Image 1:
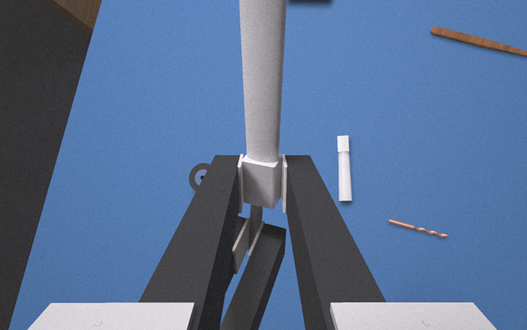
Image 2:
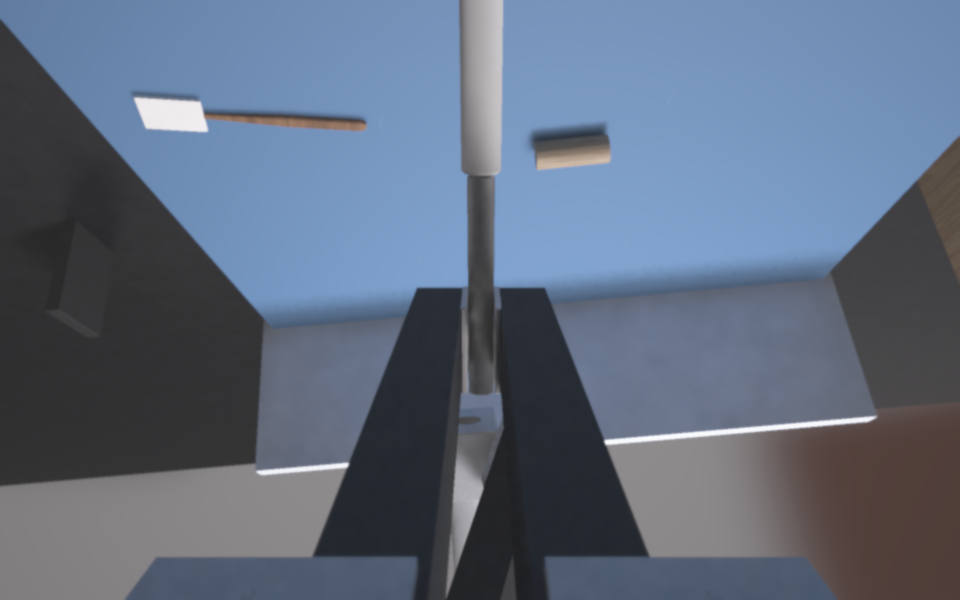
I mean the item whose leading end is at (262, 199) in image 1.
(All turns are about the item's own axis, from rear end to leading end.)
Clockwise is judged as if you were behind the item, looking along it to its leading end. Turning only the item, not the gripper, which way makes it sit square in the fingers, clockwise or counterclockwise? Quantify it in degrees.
21.3° counterclockwise
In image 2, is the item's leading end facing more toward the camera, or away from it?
toward
